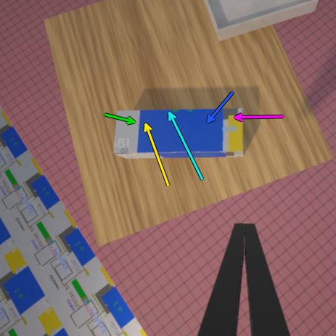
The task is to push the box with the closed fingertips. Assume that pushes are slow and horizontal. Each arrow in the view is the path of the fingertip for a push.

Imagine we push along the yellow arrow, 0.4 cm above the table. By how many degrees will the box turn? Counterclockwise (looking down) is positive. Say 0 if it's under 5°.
-32
